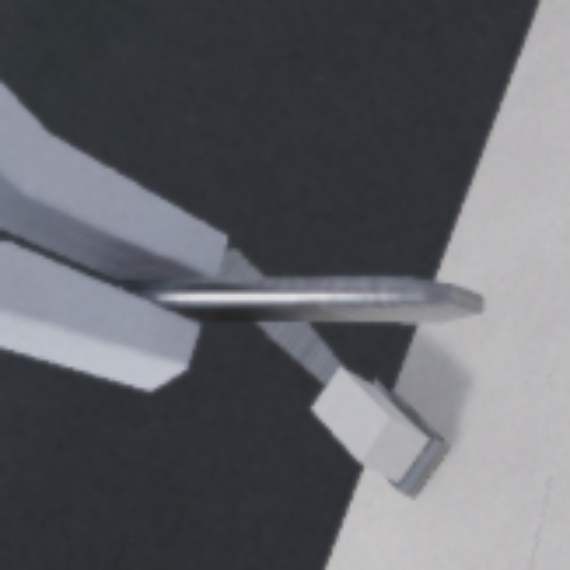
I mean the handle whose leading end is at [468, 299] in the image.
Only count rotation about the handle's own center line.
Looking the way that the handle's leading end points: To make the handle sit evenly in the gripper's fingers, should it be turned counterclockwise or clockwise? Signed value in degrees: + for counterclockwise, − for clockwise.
17
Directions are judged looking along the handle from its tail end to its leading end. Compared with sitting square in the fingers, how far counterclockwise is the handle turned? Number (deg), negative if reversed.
-17
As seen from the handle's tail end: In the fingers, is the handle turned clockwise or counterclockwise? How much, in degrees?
17 degrees clockwise
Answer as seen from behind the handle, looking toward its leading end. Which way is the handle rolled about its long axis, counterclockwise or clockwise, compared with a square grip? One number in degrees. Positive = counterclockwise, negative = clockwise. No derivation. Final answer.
-17
